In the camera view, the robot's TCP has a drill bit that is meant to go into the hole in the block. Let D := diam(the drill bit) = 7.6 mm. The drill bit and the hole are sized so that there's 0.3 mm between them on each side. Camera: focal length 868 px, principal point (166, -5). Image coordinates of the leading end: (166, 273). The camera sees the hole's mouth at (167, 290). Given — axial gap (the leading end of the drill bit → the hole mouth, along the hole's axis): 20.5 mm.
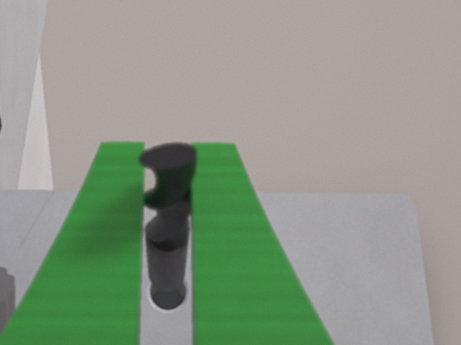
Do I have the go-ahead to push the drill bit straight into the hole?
Yes. It's lined up and straight, so push it straight in.

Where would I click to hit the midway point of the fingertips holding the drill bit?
(167, 154)

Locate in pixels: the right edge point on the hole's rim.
(186, 290)

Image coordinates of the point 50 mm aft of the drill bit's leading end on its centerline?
(167, 211)

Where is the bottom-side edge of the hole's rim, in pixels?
(167, 310)

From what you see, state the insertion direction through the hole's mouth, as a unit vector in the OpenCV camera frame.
[0.00, 0.48, 0.88]

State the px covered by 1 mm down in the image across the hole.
4.6

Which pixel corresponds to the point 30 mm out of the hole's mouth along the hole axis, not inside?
(168, 263)

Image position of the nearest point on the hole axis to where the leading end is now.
(168, 272)

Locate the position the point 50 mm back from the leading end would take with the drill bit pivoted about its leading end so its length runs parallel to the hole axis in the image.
(167, 209)

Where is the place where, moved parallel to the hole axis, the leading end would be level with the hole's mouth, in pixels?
(166, 290)
